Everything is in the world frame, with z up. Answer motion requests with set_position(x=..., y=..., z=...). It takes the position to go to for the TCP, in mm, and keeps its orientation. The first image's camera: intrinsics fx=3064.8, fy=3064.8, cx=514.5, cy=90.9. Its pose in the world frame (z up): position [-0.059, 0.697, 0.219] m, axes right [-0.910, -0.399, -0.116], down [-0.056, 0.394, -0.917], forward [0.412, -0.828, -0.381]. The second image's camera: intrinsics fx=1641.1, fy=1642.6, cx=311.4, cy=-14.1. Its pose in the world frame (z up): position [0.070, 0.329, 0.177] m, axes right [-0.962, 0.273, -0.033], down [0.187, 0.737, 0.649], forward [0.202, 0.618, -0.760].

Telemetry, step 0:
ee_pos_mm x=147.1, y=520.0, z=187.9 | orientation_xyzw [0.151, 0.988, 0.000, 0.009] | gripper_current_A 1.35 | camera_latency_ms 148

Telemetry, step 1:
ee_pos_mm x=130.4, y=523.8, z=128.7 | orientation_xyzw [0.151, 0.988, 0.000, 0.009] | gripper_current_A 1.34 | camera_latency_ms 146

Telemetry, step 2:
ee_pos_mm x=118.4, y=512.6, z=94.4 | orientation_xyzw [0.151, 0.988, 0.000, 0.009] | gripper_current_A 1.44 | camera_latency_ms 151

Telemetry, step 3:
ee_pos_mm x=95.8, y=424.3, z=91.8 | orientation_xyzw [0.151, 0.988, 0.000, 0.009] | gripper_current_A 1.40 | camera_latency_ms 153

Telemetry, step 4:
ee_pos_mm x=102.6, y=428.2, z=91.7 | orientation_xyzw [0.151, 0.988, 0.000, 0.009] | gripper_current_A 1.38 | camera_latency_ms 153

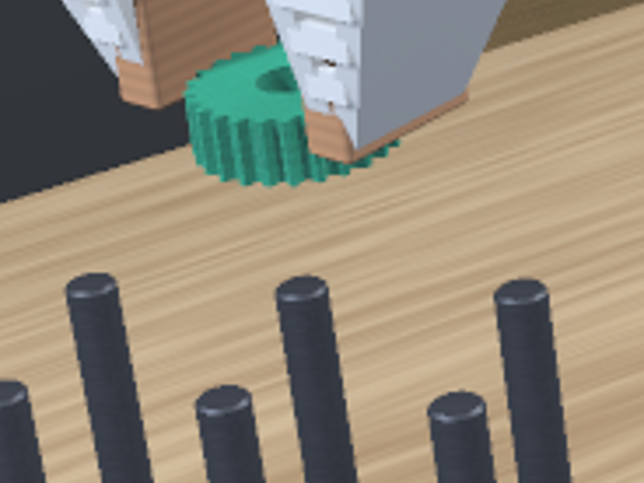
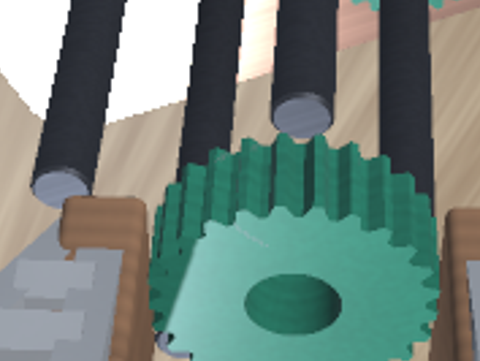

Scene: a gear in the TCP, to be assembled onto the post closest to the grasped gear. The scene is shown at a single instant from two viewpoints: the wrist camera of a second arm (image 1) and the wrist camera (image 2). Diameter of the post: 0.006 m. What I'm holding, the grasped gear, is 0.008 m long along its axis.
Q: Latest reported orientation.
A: [0.151, 0.988, 0.000, 0.009]

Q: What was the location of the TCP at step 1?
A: x=130.4, y=523.8, z=128.7

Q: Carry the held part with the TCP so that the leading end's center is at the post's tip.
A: set_position(x=103.5, y=431.2, z=75.3)

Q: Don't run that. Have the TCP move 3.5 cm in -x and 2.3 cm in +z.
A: set_position(x=67.6, y=428.2, z=114.7)
